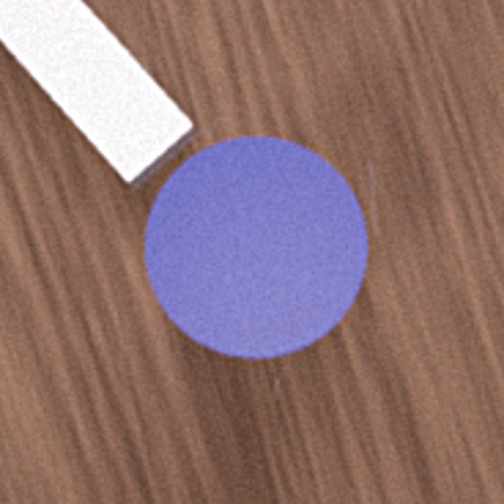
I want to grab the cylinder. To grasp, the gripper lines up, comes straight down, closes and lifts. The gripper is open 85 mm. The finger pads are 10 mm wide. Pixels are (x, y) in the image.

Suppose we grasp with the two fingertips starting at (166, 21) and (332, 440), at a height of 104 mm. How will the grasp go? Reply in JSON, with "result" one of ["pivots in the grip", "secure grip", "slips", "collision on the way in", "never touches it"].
{"result": "never touches it"}
